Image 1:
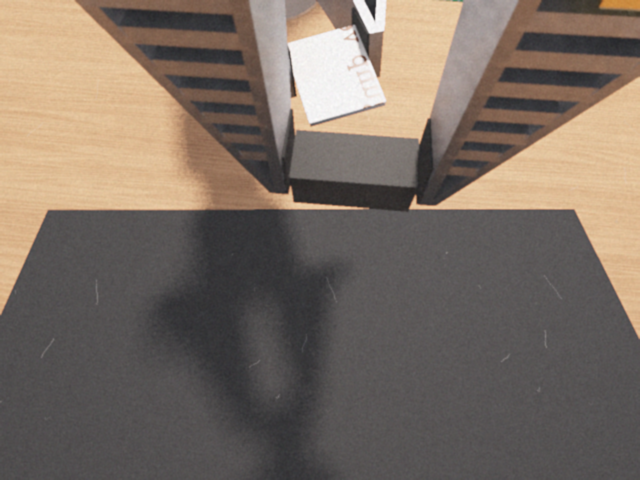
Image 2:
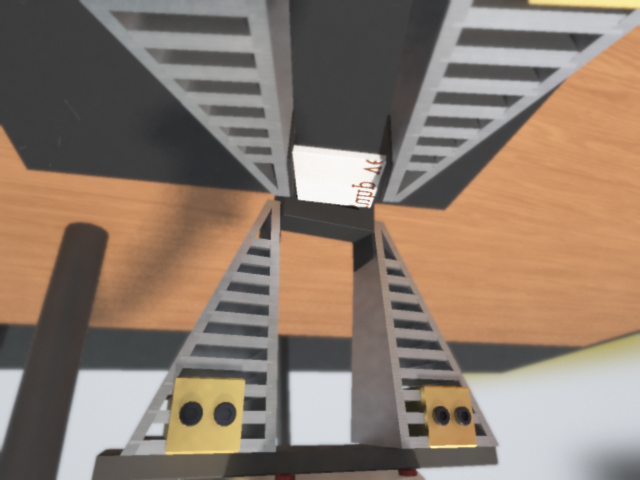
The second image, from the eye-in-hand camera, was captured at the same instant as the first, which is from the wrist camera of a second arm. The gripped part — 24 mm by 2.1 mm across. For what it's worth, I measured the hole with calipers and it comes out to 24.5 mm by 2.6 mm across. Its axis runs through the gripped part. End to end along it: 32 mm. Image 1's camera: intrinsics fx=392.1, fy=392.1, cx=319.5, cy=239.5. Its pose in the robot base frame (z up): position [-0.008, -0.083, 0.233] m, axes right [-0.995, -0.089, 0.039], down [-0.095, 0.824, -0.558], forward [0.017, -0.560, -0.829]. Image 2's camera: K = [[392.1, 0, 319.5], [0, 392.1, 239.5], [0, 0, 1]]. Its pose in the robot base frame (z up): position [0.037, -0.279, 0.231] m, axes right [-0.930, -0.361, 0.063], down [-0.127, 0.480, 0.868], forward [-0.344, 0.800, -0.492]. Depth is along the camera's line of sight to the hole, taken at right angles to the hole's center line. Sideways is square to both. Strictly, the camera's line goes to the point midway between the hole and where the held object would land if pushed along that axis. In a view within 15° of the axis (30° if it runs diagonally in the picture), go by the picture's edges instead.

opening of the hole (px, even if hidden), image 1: (350, 150)
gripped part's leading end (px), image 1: (348, 114)
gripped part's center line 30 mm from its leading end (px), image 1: (321, 41)
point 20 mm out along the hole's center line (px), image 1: (354, 98)
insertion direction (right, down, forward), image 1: [-0.10, 0.93, -0.36]
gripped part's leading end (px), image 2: (334, 200)
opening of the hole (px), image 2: (328, 200)
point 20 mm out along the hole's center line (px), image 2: (352, 177)
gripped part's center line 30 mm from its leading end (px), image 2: (339, 157)
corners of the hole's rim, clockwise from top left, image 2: (296, 190), (358, 203), (358, 210), (295, 197)
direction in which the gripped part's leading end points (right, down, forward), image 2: [-0.01, 0.28, 0.96]
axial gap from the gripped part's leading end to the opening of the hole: 10 mm
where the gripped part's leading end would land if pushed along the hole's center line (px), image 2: (323, 210)
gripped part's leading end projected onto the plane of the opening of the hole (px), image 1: (345, 141)
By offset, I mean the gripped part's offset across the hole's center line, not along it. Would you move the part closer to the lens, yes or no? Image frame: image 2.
No
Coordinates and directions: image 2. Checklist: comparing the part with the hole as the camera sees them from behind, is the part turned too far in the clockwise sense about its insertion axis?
Yes
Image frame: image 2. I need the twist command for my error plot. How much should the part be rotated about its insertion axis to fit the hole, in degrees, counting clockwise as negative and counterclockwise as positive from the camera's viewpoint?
4°
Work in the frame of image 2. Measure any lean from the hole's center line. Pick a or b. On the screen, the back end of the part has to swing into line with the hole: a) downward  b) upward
a
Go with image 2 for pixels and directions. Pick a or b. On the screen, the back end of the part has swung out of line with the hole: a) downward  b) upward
b
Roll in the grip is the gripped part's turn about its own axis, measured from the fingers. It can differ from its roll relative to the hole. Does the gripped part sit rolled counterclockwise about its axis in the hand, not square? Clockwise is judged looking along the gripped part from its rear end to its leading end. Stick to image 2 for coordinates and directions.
no
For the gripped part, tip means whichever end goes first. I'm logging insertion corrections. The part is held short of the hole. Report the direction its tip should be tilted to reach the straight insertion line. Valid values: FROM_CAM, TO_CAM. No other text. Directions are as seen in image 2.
TO_CAM
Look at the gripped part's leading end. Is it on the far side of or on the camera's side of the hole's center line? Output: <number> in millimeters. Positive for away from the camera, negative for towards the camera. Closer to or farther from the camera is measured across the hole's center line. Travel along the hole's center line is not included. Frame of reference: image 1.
-4
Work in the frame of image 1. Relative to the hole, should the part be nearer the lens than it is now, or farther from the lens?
Farther
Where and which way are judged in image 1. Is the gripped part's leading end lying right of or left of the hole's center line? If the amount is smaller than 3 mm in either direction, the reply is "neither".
neither
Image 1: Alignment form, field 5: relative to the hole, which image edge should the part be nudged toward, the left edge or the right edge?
Right edge
